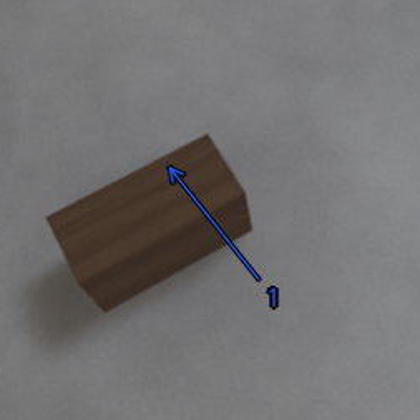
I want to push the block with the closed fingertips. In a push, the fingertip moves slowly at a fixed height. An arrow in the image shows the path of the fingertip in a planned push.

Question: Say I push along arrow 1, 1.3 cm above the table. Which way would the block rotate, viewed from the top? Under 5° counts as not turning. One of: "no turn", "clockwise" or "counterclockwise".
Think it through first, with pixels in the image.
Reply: The push goes from [258, 279] to [170, 168].
In the image, it goes mostly up.
The center of mass is at [155, 224].
The push's line passes right of the center of mass.
Pushing up, right of the center of mass, turns it counterclockwise.
Answer: counterclockwise
